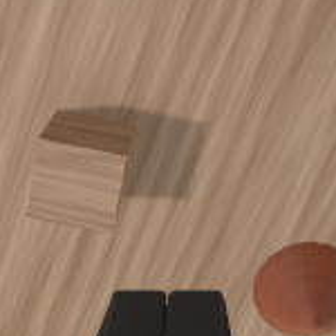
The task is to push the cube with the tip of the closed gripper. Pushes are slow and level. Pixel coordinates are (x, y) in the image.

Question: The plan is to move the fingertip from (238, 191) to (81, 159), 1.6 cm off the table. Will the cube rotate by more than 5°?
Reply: Yes.
